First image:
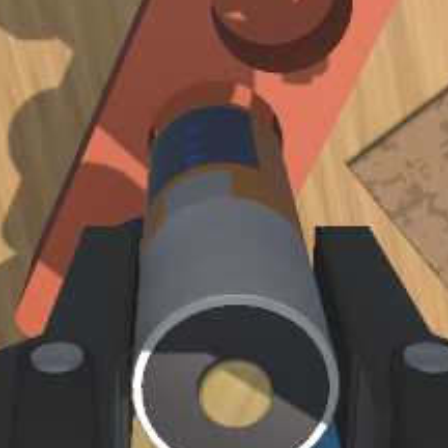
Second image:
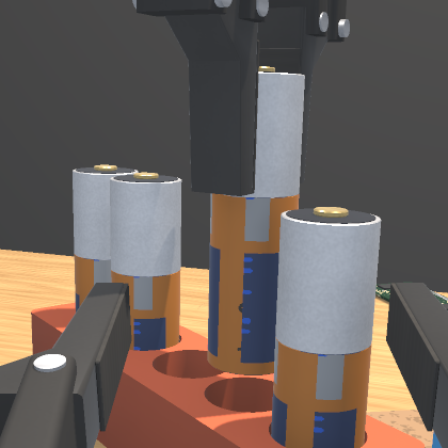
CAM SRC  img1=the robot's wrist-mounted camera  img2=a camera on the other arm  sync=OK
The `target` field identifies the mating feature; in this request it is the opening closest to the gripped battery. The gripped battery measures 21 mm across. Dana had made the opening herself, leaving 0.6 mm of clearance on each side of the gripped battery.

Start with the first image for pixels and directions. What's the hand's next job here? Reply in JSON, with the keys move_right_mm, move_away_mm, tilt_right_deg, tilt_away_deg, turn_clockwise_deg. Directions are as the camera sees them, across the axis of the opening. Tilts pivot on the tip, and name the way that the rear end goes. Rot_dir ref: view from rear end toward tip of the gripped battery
{"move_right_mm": 0.2, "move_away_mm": -0.1, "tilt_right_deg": 0, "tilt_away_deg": 0, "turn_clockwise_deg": 0}
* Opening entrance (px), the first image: (215, 146)
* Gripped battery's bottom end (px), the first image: (215, 164)
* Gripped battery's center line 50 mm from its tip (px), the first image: (227, 303)
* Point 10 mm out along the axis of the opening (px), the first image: (217, 166)
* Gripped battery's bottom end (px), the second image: (249, 360)
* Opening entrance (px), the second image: (247, 393)
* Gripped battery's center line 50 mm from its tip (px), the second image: (256, 160)
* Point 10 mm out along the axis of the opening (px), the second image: (249, 356)
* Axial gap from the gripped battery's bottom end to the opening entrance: 9.0 mm
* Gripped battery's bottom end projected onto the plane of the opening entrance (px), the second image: (247, 394)
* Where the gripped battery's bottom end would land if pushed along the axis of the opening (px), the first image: (214, 146)
